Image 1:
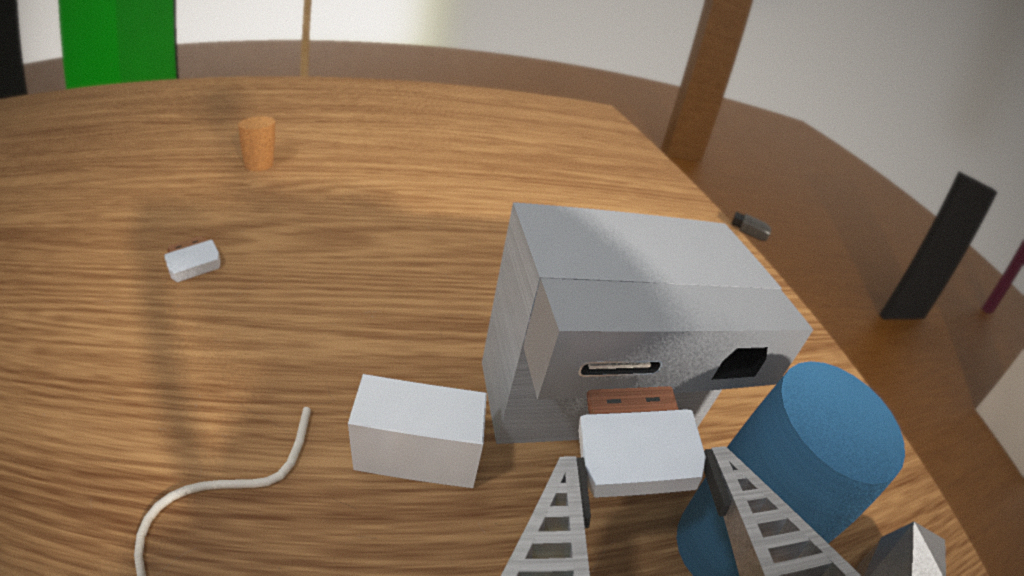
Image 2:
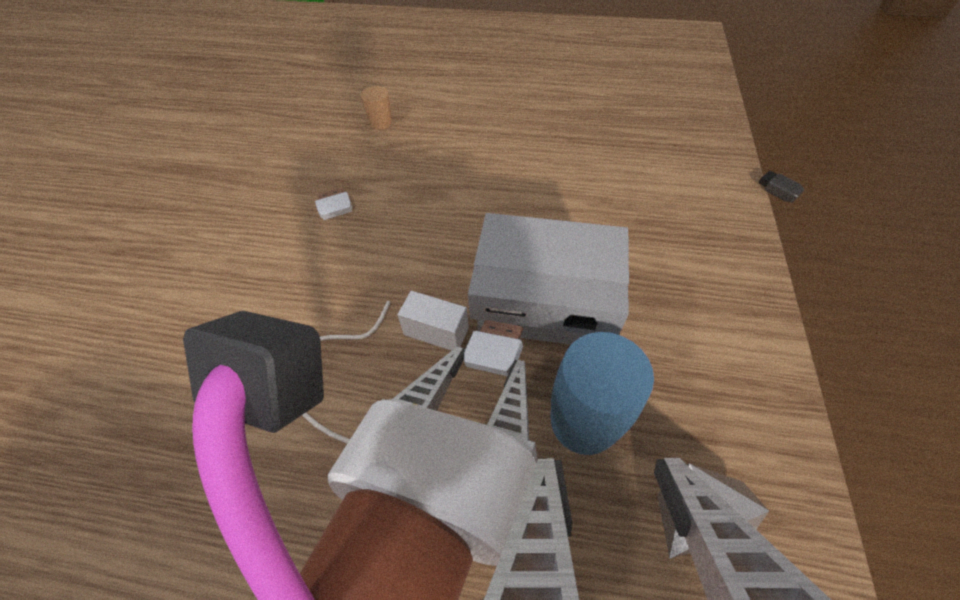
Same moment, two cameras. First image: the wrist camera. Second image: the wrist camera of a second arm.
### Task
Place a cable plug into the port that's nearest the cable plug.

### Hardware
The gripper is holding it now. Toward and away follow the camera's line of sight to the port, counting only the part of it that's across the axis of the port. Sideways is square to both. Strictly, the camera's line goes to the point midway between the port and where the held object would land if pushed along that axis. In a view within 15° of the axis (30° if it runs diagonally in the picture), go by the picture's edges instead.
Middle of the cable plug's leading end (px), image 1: (630, 392)
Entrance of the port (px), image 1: (621, 368)
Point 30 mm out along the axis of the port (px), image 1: (655, 448)
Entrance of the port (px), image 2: (505, 312)
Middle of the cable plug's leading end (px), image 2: (503, 324)
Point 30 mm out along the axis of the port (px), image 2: (498, 352)
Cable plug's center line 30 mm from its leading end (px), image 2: (487, 364)
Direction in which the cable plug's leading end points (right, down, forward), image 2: [0.35, -0.77, 0.53]
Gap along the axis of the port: 8.6 mm
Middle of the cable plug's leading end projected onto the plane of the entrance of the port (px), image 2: (505, 313)
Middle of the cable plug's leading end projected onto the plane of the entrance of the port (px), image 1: (621, 371)

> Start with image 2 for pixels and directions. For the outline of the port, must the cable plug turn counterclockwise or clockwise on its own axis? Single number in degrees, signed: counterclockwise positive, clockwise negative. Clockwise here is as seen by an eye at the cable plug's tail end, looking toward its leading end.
-12

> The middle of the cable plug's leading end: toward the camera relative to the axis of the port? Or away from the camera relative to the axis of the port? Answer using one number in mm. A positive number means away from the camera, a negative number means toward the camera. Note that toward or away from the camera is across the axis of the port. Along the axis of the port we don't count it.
1.3

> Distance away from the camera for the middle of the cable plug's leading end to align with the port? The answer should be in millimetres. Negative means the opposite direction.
-1.3

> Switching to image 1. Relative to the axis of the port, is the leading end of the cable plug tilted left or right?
Right

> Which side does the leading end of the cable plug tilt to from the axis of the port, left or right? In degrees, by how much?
Right, 9°
